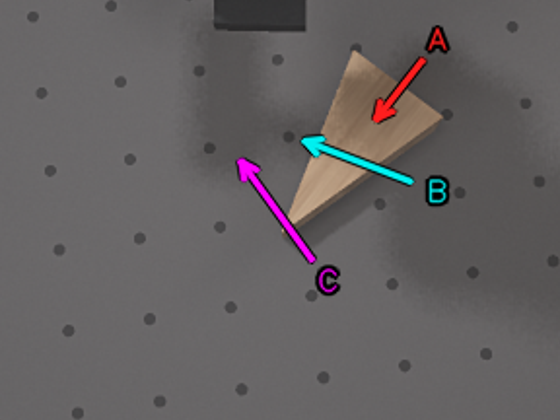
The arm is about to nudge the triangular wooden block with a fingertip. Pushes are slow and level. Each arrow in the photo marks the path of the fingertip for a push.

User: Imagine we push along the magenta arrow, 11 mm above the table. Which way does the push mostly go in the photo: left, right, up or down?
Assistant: up

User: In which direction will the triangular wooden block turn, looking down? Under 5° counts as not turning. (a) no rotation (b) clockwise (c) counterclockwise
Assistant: b
